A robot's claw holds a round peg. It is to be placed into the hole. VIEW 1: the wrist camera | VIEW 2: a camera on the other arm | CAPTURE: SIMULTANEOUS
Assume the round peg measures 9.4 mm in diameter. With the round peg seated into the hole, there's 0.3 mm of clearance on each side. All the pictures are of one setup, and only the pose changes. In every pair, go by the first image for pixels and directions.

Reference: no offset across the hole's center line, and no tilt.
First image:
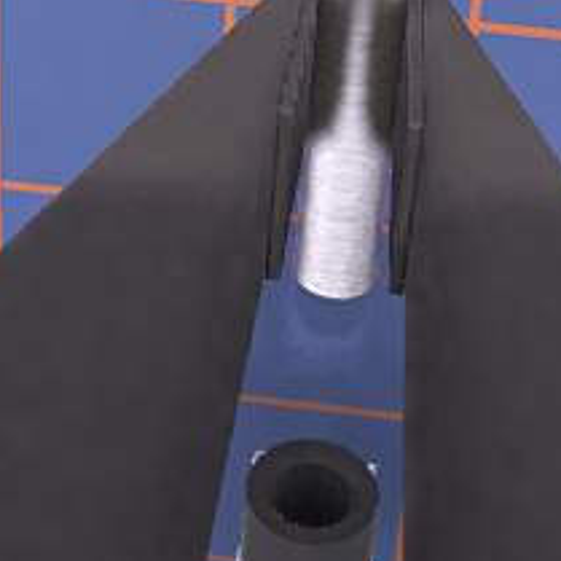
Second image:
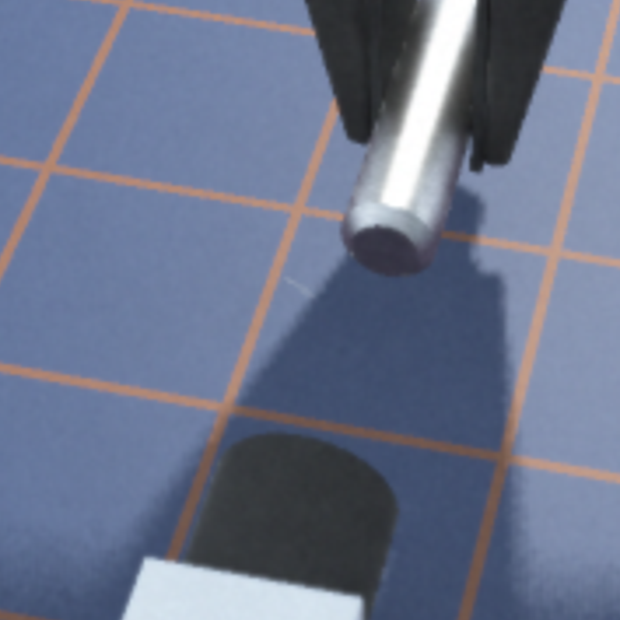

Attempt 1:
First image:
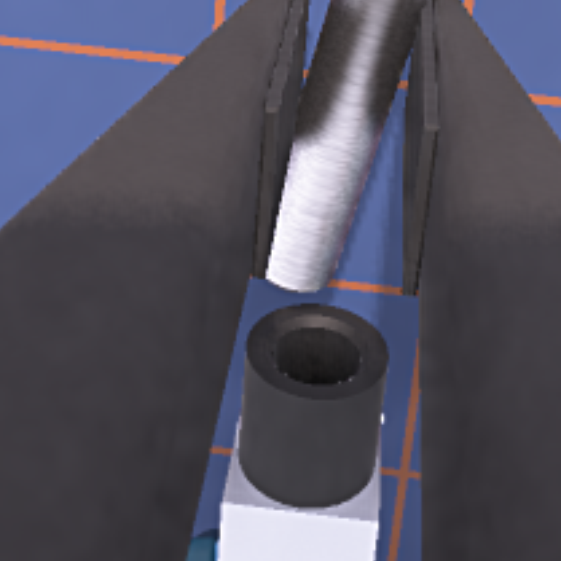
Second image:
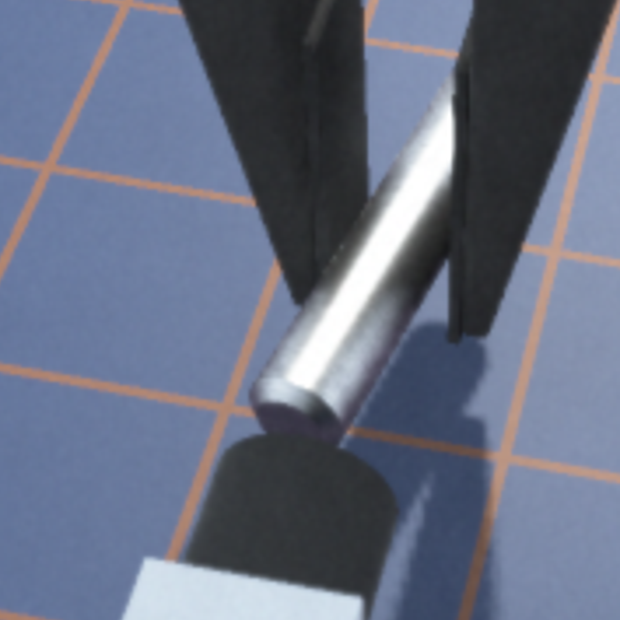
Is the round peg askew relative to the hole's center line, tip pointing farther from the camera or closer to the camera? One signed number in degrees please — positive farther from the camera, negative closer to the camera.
0

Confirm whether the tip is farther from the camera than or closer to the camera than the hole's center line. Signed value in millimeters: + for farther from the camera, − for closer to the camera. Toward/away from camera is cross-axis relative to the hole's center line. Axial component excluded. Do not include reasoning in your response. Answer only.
1.9

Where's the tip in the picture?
(289, 273)

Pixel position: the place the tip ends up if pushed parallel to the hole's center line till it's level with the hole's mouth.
(284, 334)
